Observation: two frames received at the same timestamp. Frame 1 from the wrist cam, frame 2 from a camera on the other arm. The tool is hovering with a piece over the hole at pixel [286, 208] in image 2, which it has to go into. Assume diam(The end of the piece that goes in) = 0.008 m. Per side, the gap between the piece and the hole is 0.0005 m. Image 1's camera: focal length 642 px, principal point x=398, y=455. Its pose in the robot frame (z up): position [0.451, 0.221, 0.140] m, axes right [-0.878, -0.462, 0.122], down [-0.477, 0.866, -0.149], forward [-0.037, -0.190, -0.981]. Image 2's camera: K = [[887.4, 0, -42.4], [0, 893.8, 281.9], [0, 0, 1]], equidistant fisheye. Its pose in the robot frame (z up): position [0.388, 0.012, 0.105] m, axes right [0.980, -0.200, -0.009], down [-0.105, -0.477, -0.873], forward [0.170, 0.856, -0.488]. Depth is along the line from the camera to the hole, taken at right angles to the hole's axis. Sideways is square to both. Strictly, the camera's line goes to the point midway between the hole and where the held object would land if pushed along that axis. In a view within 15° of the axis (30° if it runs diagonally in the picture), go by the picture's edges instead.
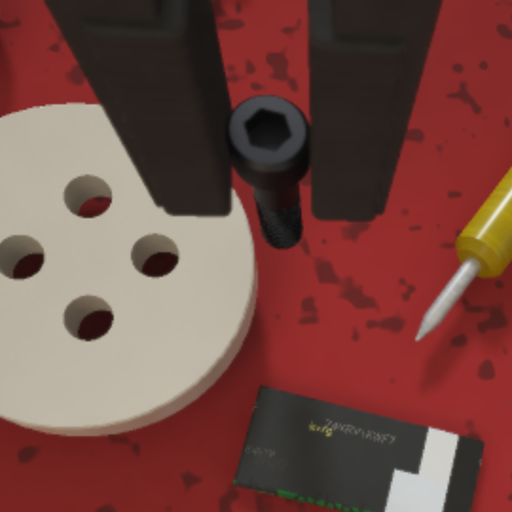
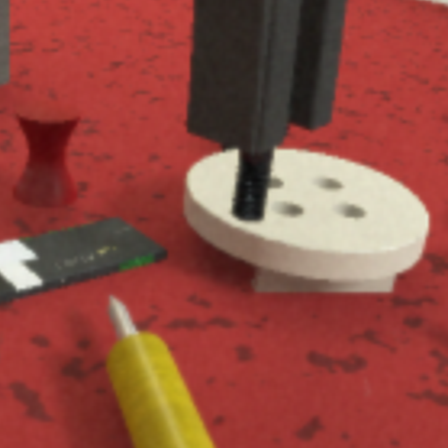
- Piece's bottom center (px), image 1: x=282, y=231
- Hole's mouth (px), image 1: x=155, y=255
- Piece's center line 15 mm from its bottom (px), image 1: x=276, y=186
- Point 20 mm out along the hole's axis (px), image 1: x=124, y=200
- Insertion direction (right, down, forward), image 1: [-0.12, 0.15, 0.98]
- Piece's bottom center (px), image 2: x=247, y=216
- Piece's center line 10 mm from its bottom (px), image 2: x=253, y=174
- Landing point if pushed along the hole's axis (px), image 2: x=243, y=241
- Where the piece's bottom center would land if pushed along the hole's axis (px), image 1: x=284, y=246

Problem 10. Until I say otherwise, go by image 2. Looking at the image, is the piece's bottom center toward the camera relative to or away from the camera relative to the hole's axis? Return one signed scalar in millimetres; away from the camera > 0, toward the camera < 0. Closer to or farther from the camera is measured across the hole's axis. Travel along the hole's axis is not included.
-23.2

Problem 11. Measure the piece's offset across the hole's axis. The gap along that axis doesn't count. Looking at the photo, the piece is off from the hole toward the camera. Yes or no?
Yes

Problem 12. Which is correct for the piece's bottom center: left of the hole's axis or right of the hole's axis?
Left

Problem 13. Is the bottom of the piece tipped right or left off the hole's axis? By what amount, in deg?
1 degree left

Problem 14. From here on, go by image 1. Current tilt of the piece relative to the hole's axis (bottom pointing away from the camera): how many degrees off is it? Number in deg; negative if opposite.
0
